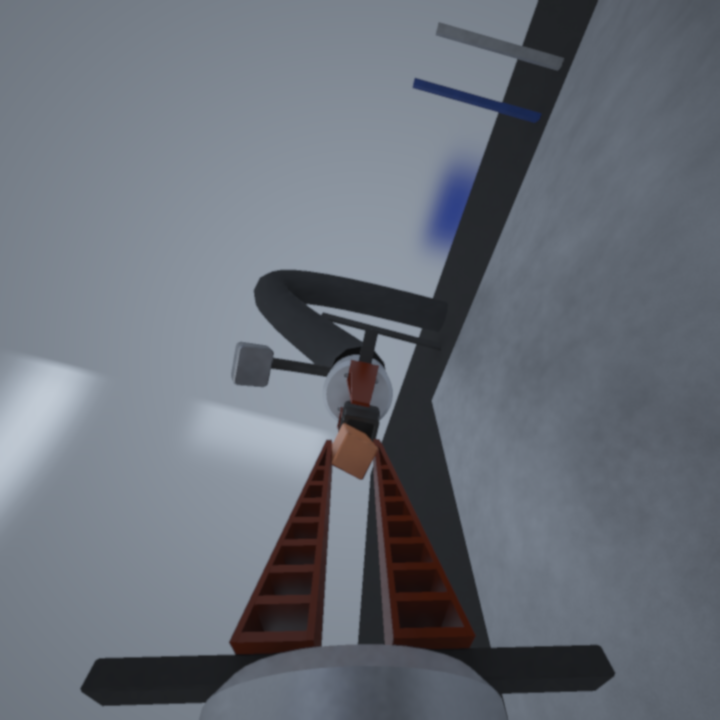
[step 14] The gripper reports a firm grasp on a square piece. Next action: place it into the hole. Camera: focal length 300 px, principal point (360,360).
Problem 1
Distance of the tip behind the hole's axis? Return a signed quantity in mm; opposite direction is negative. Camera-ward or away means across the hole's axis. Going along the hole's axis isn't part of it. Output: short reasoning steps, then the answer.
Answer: Tip at (348,441), hole at (358,434)
Gap along the axis ≈ 18.3 mm
Pushed straight in, it lands at (350,429)
Its miss has a component of 4.5 px toward the viewer
Scale that way ≈ 1.49 px/mm
Offset = 4.5 / 1.49 = 3.0 mm
Answer: -3.0

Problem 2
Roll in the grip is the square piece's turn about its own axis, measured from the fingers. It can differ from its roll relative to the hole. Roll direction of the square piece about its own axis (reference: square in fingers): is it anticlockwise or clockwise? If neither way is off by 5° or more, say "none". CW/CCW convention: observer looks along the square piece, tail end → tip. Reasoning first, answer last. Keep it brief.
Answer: Across its tip, its midline runs from (343,452) to (354,430)
Square in the fingers, that would run from (348,453) to (348,428)
So it's rolled about 28° clockwise
Answer: clockwise

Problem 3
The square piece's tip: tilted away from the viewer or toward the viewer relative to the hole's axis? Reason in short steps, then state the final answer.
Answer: If it were straight, the square piece would be seen about 23° from end-on
It's seen about 9° from end-on
Its tail end leans 23 - 9 = 14° toward the viewer, so its tip points away from the viewer
Answer: away

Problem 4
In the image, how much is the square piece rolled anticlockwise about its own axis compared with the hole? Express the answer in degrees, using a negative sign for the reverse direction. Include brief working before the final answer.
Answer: Across its tip, its midline runs from (343,452) to (354,430)
Matched to the hole, that would run from (346,453) to (351,428)
So it's rolled about 16° clockwise
Answer: -16

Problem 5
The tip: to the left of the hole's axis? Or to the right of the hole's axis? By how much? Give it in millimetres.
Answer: 5.7 mm left

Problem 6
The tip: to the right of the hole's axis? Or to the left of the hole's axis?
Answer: left

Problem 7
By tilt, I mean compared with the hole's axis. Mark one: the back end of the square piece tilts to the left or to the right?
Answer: right

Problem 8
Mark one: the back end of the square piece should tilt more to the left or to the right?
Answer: left

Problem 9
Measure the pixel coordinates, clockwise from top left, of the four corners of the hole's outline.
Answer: (348,419), (374,424), (368,449), (342,444)

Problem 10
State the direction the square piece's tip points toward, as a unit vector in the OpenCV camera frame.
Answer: [-0.10, 0.12, 0.99]

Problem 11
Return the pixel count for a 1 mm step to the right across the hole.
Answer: 1.6

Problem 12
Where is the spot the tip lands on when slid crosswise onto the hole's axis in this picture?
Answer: (358,446)
